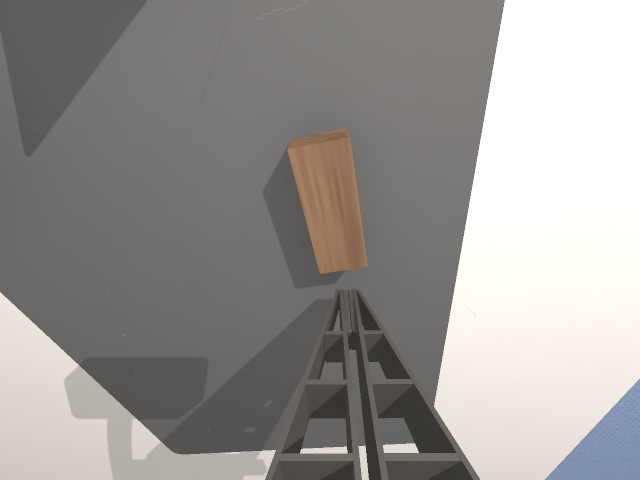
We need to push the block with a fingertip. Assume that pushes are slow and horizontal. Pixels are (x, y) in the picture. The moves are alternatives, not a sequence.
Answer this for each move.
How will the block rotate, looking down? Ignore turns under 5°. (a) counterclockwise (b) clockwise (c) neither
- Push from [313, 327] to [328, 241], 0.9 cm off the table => c
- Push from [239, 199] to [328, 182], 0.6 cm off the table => b
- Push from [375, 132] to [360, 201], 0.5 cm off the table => c
